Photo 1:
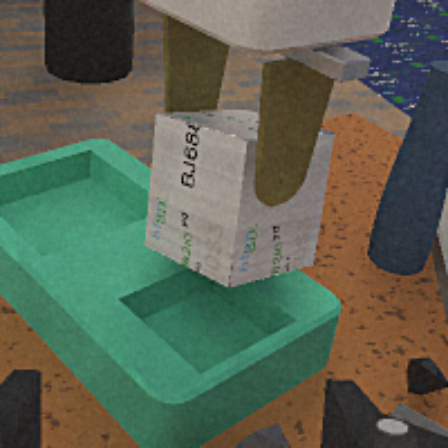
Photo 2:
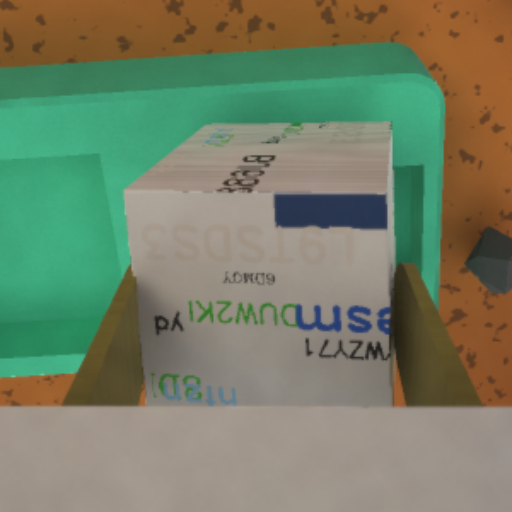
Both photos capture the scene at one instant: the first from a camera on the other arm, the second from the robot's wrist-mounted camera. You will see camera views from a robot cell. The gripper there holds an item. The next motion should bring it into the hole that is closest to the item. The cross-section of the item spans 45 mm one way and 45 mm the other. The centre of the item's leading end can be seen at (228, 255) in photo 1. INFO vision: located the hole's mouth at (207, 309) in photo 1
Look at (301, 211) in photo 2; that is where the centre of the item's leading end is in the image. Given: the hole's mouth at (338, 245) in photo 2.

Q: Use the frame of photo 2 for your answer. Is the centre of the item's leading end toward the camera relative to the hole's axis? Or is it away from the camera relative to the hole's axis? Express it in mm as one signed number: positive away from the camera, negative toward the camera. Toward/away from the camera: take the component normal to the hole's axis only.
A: -18.7
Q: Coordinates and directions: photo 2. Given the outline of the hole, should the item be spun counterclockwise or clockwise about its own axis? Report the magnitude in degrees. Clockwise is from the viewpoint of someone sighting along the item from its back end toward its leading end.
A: 0.6° clockwise
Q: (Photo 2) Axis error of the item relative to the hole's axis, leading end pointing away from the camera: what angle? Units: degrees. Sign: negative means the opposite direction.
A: 11.8
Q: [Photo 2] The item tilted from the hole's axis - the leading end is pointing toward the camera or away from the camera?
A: Away
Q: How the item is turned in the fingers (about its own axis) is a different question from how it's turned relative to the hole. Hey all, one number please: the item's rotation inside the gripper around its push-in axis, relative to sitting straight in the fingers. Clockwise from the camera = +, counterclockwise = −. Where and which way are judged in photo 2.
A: -3.6°
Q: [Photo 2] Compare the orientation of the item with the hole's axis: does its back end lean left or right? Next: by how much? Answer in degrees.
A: 10.0° left
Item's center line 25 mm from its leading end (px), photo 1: (236, 191)
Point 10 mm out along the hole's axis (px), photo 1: (209, 287)
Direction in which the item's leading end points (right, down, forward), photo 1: [-0.10, 0.95, 0.29]
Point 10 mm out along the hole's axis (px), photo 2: (342, 267)
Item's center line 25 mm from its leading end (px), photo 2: (283, 254)
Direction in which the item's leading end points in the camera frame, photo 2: [0.19, -0.20, 0.96]
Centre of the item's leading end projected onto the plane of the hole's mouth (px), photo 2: (299, 189)
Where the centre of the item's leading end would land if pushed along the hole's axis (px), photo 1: (225, 278)
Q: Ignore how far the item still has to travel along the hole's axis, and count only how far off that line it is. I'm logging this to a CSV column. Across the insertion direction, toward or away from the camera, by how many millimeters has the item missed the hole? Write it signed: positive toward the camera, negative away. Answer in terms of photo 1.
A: -19.7
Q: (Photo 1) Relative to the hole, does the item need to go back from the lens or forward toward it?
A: Forward toward the lens, 19.7 mm.
